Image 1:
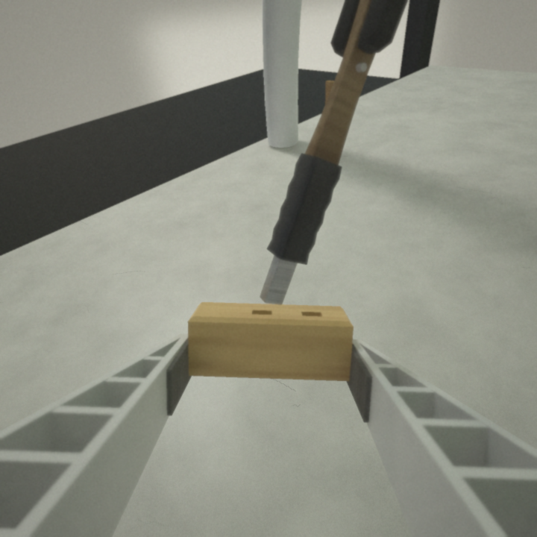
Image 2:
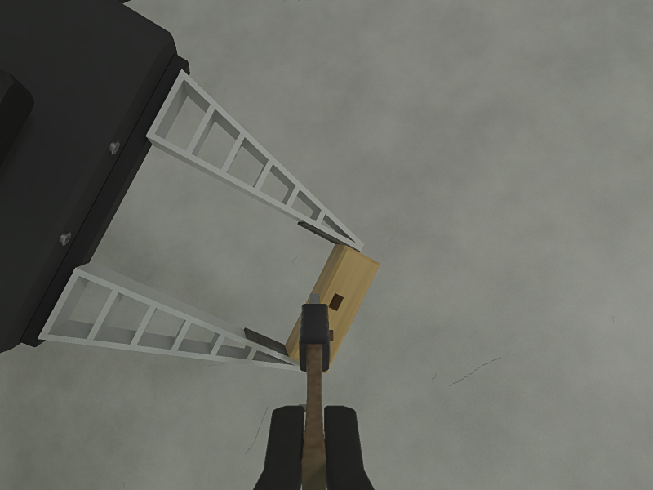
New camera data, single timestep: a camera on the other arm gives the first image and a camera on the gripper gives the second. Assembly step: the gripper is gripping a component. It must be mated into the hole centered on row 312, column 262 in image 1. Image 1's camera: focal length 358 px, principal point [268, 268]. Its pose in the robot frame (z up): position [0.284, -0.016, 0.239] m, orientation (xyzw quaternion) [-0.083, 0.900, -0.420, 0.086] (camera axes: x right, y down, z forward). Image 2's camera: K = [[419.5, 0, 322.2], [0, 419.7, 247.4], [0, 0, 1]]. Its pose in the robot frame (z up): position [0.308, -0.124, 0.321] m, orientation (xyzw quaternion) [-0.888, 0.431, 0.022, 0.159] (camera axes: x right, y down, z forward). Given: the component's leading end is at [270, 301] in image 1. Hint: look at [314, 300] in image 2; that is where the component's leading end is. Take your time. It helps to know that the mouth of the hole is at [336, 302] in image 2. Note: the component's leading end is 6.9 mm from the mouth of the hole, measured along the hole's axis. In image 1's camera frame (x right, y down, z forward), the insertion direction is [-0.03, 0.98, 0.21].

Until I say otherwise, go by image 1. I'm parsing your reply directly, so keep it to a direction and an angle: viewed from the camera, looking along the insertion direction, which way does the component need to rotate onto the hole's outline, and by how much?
clockwise 28°
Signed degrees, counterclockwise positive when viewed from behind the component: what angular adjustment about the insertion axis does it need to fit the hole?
-28
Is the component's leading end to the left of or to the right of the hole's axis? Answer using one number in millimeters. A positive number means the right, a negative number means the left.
+2
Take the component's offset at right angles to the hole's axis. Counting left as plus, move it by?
2 mm
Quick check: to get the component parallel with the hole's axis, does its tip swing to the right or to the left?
right
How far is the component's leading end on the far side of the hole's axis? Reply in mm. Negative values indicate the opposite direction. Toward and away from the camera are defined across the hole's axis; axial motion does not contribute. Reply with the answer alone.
-10
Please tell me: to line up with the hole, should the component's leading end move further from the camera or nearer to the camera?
further
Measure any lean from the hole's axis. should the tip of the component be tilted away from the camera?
no
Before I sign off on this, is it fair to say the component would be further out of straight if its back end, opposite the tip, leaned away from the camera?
No
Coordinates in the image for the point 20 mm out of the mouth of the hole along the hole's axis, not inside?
[263, 249]
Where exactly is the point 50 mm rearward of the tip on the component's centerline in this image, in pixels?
[334, 122]
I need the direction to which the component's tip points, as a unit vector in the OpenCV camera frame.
[-0.32, 0.91, 0.25]
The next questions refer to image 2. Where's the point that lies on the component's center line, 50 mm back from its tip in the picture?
[314, 376]
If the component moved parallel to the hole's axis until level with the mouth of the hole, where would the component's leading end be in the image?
[311, 297]
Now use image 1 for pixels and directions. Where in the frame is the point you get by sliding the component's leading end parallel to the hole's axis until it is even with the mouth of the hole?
[270, 323]
